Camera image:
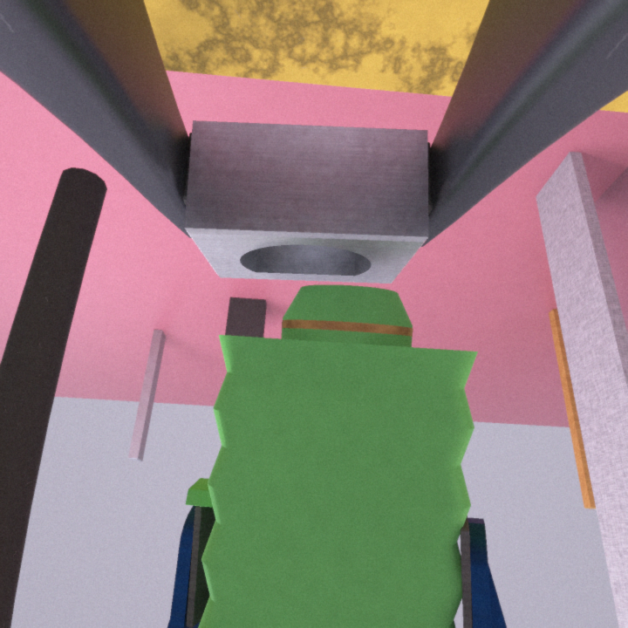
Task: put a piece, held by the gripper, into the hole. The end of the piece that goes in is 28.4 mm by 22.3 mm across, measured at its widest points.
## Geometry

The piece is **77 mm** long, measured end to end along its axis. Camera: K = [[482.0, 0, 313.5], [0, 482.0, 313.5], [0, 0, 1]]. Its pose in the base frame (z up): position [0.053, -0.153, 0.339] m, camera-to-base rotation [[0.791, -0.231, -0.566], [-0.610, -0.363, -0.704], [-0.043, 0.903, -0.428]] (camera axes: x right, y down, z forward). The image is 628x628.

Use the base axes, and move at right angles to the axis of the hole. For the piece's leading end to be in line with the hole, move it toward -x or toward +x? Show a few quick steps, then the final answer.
Move to the right ≈ -9.7 mm, along [0.80, -0.60, -0.01]
Move away from the viewer ≈ -1.5 mm, along [-0.58, -0.77, -0.27]
x: -9.7 × 0.8 + -1.5 × -0.58 = -6.9 mm
Answer: -x

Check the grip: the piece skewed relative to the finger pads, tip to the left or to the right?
right

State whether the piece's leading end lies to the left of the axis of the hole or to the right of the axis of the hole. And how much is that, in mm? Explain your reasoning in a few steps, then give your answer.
Tip at [348, 291], hole at [305, 264]
Gap along the axis ≈ 5.3 mm
Pushed straight in, it lands at [349, 267]
Its miss has a component of 43.7 px to the right
Scale that way ≈ 4.52 px/mm
Offset = 43.7 / 4.52 = 9.7 mm
Answer: right, 9.7 mm

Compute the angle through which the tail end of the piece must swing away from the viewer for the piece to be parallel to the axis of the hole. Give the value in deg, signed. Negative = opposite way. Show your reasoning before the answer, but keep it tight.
If it were straight, the piece would be seen about 78° from end-on
It's seen about 84° from end-on
Its tail end leans 84 - 78 = 6° away from the viewer, so its tip points toward the viewer
Answer: -6

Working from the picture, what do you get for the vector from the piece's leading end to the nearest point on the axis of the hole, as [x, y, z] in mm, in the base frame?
[-6.8, 7.0, 0.5]

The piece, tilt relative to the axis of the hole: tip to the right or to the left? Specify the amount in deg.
right, 2 degrees

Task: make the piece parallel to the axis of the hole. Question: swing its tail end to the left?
no

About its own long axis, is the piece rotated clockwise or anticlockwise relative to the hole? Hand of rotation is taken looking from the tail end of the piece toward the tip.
anticlockwise

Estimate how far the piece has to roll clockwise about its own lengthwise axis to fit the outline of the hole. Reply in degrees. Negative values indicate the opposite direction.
+4

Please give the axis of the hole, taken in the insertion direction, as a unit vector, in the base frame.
[0.16, 0.22, -0.96]

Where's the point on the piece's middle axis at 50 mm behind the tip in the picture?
[334, 522]

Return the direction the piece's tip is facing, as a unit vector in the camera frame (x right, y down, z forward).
[0.06, -1.00, 0.06]
